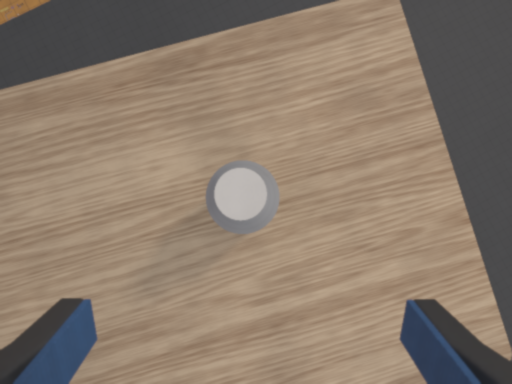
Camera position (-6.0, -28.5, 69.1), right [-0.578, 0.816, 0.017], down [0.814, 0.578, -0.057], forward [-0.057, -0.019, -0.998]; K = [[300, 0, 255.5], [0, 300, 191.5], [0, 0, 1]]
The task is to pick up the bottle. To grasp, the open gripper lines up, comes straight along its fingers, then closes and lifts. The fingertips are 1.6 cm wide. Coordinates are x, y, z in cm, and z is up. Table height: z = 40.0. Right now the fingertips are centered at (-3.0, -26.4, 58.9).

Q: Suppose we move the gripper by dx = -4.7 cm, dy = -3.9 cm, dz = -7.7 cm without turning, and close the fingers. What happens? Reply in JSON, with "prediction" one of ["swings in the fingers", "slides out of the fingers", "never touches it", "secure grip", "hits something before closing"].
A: {"prediction": "secure grip"}
